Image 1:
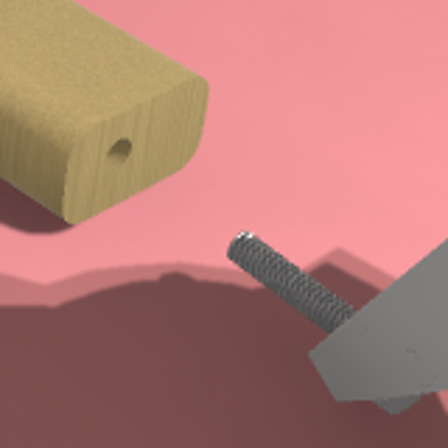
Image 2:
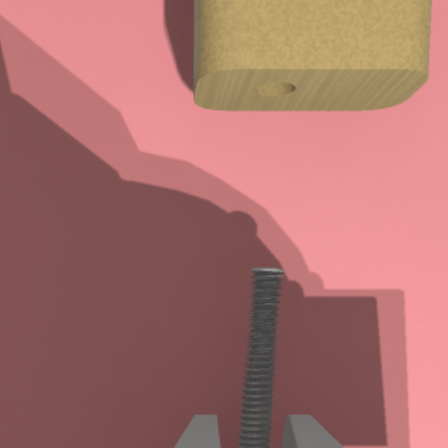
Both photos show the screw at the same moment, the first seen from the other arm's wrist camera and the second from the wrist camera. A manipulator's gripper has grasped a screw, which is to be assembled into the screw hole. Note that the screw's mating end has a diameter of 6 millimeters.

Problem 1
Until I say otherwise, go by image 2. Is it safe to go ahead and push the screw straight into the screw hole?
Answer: No. Swing the screw's back end 3 degrees to the right, pivoting on its tip. Shift the screw 0.6 mm to the right and 2.1 mm toward the viewer. Then push it straight in.
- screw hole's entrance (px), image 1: (117, 155)
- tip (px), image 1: (238, 244)
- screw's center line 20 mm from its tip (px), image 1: (325, 309)
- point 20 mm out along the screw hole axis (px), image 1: (202, 209)
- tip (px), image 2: (268, 268)
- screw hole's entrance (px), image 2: (275, 89)
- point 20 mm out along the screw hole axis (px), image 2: (272, 214)
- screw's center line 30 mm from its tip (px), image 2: (254, 440)
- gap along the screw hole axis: 28.7 mm
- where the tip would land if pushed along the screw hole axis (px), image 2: (271, 93)
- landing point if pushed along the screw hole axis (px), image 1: (115, 165)
